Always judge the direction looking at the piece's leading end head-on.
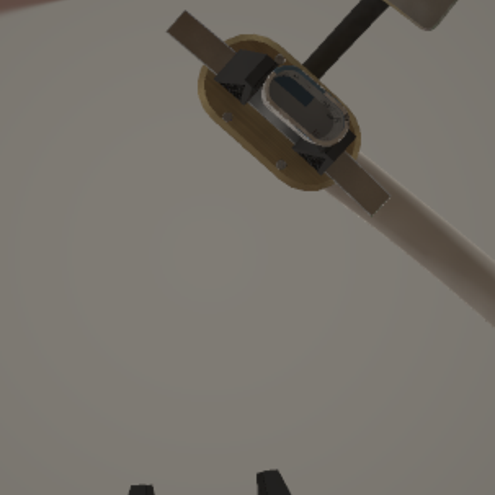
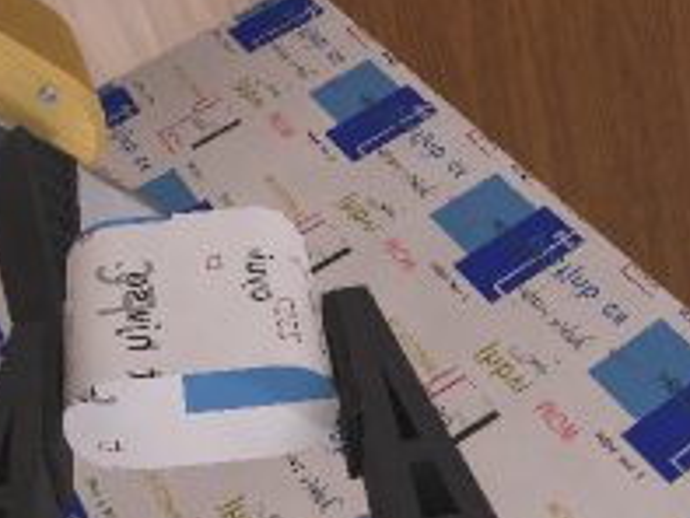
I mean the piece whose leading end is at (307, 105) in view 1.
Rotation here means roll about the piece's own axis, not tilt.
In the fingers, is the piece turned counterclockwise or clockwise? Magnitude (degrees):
Counterclockwise, 2°
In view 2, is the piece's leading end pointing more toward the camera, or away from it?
Away
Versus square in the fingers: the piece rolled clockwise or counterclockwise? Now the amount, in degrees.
Counterclockwise, 2°
